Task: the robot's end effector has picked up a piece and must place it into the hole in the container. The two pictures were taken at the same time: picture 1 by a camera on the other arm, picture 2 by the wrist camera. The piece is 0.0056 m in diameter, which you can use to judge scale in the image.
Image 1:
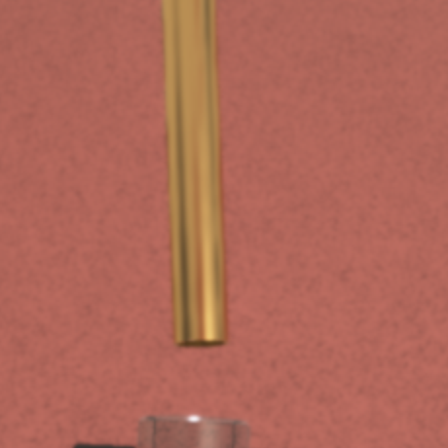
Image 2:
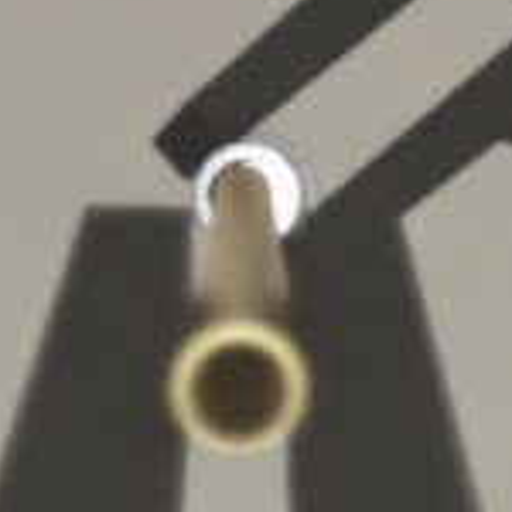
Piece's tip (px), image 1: x=201, y=343
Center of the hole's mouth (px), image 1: x=194, y=419
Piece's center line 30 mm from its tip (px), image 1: x=190, y=51
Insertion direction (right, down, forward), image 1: [-0.04, 1.00, -0.06]
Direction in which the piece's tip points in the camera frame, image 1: [0.04, 1.00, -0.08]
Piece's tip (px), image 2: x=244, y=192
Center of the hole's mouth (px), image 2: x=246, y=195
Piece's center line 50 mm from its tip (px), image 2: x=242, y=245
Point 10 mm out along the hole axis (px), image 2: x=243, y=195
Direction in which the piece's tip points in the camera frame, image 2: [-0.10, -0.06, 0.99]
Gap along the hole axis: 7.6 mm
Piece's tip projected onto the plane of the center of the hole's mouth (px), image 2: x=246, y=192
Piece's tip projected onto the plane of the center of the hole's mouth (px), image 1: x=197, y=419

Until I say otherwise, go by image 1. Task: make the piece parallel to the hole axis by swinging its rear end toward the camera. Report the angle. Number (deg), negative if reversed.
2

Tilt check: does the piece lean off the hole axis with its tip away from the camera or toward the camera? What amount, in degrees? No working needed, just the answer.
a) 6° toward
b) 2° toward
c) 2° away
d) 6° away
b

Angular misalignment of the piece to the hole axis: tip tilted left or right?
Right

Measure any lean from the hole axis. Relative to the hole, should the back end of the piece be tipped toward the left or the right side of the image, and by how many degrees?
Toward the right side, 5 degrees

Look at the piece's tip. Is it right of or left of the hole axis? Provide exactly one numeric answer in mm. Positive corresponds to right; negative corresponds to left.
0.3
